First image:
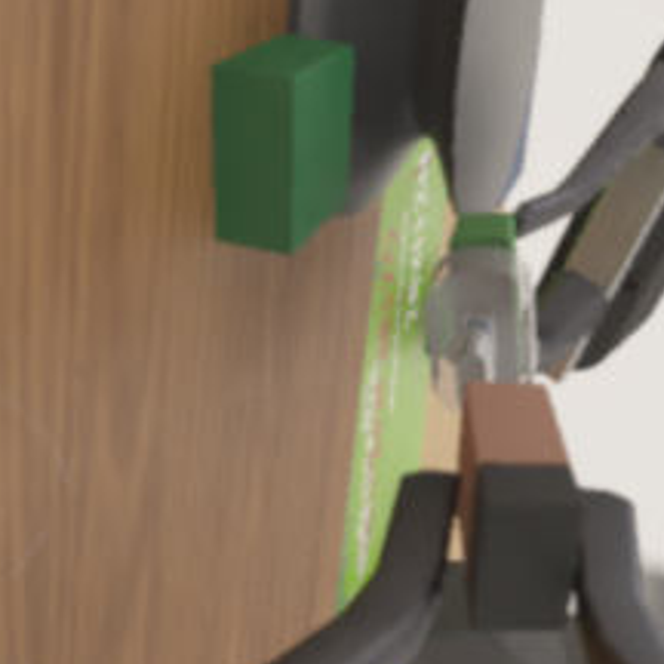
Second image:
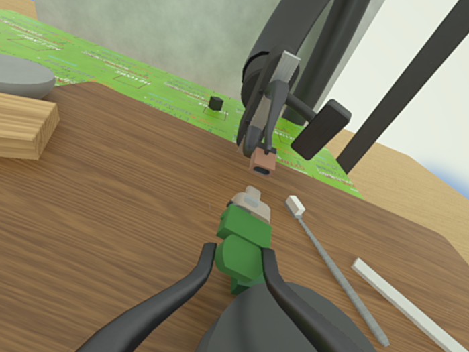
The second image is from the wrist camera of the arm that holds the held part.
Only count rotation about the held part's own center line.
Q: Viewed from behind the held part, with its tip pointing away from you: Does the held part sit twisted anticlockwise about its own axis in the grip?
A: no
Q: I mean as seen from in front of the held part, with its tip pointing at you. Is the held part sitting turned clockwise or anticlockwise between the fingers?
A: anticlockwise
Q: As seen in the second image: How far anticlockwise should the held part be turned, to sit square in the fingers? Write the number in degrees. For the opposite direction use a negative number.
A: 28
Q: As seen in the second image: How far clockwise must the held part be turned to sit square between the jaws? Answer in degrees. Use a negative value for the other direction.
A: -28
